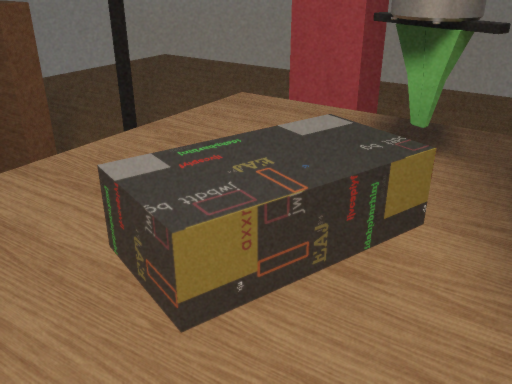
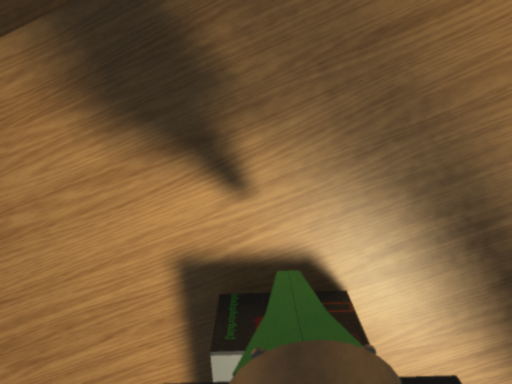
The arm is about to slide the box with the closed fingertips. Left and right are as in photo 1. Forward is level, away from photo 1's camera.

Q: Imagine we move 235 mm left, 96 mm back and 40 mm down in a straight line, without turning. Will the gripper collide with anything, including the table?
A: Yes
